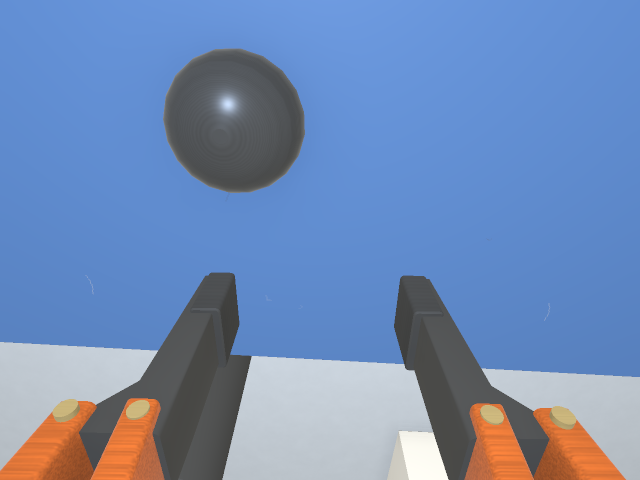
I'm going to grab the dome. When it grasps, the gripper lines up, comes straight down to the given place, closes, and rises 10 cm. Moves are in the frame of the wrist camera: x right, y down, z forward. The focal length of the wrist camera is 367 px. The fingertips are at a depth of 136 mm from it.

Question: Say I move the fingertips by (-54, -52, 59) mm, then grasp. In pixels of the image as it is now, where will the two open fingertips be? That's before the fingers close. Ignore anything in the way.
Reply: (160, 184) and (271, 186)

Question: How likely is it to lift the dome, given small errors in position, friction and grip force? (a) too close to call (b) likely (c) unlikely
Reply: c
